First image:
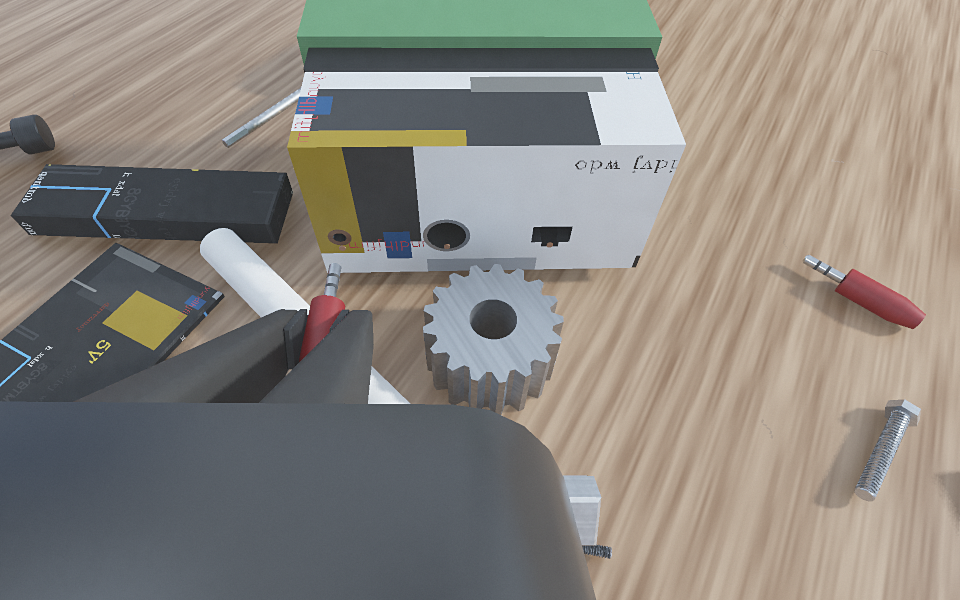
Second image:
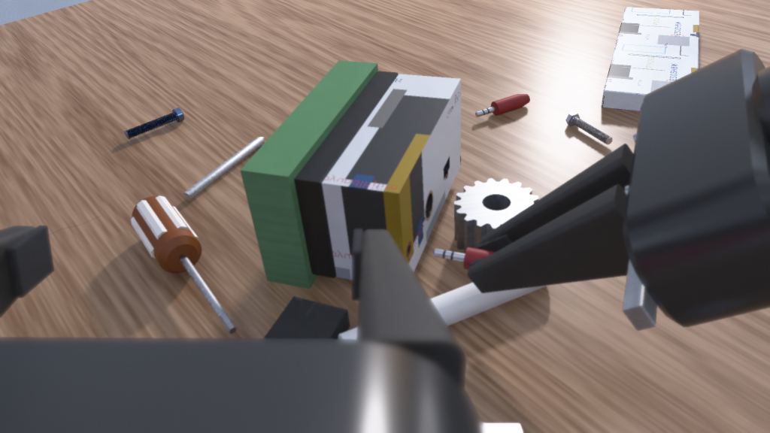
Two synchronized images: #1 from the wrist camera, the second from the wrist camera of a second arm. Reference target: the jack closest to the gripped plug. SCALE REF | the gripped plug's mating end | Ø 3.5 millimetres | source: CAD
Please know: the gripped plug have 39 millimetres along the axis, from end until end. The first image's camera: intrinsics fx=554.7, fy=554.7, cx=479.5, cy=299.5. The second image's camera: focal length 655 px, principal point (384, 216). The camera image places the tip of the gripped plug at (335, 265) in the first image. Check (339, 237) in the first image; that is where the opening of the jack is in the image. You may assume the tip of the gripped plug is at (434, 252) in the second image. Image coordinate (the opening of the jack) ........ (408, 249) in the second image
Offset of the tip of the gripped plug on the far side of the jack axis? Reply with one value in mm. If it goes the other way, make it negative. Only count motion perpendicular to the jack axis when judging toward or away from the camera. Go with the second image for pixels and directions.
-0.3
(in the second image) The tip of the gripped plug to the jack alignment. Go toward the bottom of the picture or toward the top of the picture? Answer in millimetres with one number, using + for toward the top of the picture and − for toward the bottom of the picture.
-0.4
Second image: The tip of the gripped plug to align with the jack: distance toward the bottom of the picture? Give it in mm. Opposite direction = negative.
0.4
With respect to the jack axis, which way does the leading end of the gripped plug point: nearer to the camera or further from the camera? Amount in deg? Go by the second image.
further, 2°
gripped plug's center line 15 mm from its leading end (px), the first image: (327, 307)
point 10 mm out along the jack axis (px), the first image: (336, 263)
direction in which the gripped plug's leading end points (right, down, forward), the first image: [-0.01, -0.82, 0.58]
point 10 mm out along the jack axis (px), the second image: (431, 252)
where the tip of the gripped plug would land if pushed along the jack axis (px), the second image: (408, 248)
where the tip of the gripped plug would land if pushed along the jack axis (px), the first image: (339, 236)
